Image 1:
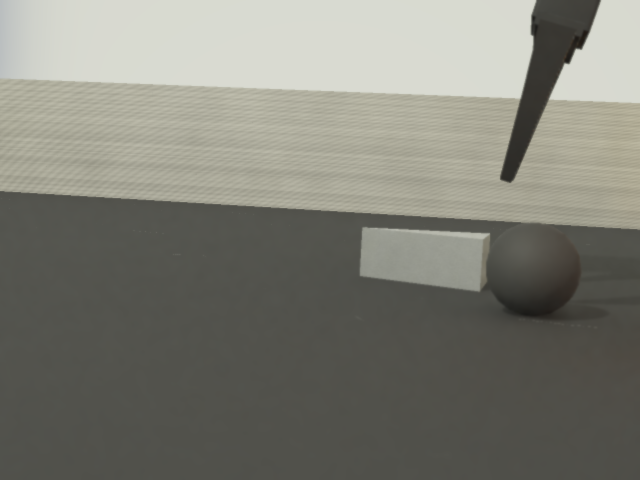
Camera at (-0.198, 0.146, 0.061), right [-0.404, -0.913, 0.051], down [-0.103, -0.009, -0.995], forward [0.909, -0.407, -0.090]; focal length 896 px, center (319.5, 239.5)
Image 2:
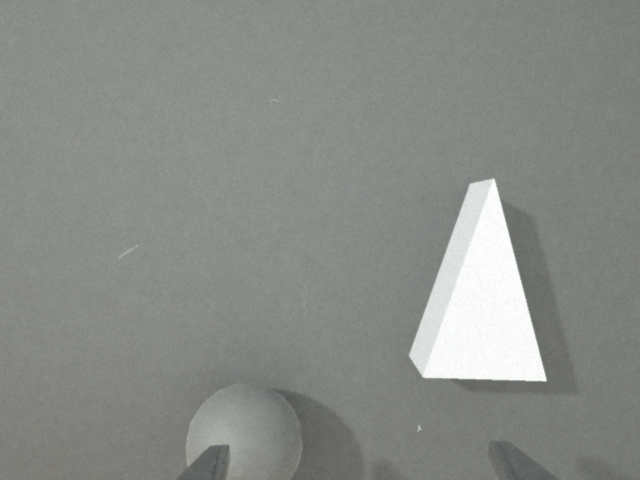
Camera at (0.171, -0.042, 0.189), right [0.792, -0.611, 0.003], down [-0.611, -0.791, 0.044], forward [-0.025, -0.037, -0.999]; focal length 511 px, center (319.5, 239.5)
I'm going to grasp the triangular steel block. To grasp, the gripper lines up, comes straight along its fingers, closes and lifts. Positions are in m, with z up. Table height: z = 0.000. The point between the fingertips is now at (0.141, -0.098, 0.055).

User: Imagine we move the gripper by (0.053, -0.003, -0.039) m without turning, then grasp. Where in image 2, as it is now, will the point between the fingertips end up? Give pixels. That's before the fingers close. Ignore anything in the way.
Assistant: (477, 310)

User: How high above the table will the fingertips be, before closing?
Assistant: 0.016 m

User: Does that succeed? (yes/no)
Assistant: yes

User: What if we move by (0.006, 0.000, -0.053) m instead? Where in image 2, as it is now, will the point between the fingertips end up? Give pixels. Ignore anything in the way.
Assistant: (360, 374)

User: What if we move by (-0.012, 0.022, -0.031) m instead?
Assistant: (282, 375)

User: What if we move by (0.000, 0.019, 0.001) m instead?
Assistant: (315, 394)

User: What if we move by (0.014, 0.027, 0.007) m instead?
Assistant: (340, 344)
